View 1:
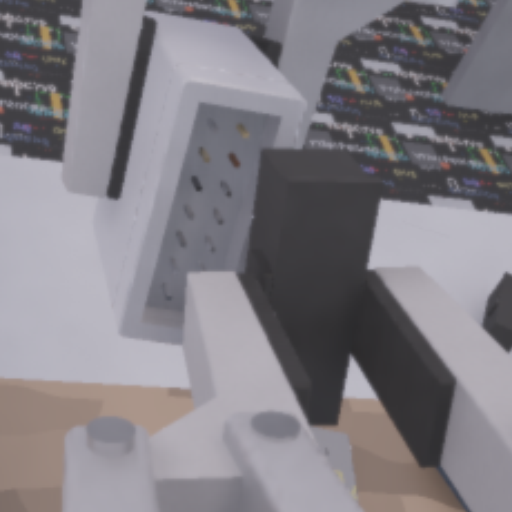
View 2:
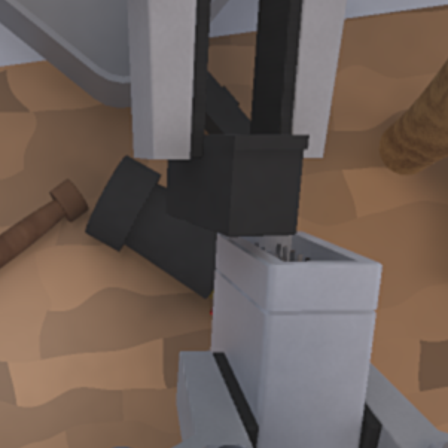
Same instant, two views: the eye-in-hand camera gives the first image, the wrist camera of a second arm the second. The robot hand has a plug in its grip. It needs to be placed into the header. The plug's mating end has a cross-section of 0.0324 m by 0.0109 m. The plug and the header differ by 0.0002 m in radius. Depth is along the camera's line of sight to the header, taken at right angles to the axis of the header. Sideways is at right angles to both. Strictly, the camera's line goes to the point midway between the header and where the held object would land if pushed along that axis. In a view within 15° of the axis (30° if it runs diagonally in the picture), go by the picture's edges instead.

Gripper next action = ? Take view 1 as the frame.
Turn the plug 9.0° clockwise, as seen from its back end. Move the plug 6.6 mm left and 8.9 mm toward the camera. Then guide it straight in.
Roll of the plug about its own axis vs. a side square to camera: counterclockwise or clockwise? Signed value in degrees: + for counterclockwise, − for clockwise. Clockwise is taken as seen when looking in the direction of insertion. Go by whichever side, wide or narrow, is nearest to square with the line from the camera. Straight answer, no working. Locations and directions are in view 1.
-34.8
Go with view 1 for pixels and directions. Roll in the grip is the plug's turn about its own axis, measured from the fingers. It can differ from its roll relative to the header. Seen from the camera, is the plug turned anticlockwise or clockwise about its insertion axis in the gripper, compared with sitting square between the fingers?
Clockwise
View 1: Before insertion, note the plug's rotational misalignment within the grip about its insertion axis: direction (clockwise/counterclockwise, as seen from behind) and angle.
Clockwise, 2.5°
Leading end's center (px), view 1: (285, 262)
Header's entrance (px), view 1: (208, 224)
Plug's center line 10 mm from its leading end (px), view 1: (304, 294)
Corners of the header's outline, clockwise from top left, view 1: (199, 101), (282, 116), (216, 334), (140, 322)
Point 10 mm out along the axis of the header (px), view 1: (222, 254)
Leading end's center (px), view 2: (223, 224)
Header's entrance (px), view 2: (288, 245)
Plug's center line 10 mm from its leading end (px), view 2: (227, 163)
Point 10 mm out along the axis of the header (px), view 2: (293, 184)
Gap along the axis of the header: 3.4 mm
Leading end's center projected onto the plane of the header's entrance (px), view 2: (222, 243)
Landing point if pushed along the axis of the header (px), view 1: (279, 252)
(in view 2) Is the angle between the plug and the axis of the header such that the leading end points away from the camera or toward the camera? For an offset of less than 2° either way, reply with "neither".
neither
